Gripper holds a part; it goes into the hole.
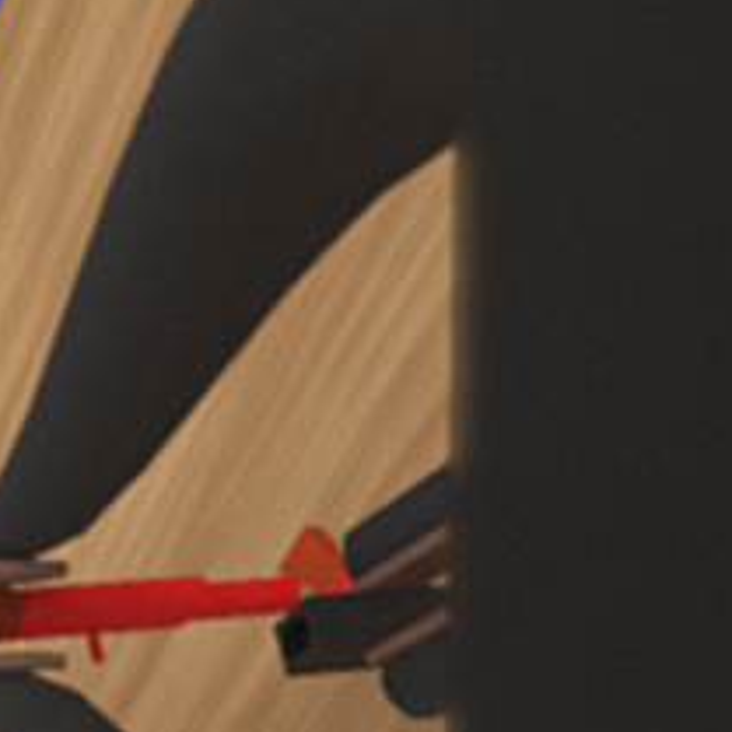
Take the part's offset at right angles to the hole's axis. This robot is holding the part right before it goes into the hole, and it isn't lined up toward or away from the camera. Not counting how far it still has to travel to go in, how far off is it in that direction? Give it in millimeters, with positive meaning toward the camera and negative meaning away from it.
+2 mm
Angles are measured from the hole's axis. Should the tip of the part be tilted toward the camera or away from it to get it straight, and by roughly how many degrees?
Toward the camera, 4°
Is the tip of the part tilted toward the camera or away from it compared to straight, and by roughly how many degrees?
Away from the camera, 4°
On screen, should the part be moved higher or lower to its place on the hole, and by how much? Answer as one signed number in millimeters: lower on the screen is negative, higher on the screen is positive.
-5 mm
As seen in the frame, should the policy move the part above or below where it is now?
Below
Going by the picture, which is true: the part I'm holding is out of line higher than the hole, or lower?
higher
